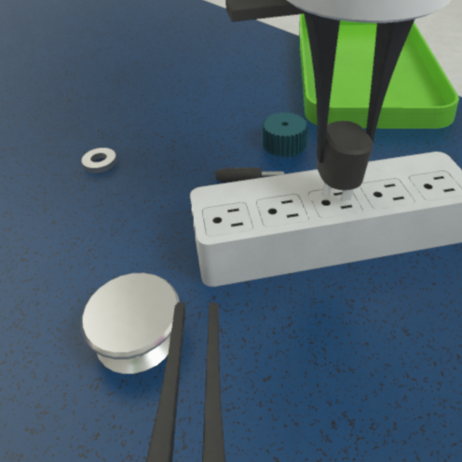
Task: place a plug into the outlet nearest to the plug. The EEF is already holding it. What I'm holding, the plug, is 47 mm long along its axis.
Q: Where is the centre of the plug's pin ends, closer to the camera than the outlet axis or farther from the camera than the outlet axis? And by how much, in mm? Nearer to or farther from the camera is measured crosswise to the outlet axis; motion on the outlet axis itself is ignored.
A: 2.0 mm farther
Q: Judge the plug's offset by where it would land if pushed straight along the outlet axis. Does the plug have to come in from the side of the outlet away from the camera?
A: Yes
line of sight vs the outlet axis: 48.8 degrees
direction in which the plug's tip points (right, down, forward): [-0.07, 0.80, 0.60]
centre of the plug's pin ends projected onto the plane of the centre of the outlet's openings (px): x=333, y=199
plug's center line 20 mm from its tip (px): x=340, y=169
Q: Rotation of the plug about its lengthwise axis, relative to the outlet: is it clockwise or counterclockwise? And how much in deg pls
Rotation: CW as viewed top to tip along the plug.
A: 1.2 degrees counterclockwise
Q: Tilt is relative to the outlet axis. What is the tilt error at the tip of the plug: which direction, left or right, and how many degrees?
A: Left, 6.5°
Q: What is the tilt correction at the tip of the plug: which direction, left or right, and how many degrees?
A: Right, 6.5°
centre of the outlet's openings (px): x=334, y=201
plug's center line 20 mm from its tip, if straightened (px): x=336, y=168
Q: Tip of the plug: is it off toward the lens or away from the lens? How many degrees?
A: Away from the lens, 2.9°
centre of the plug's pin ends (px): x=334, y=193
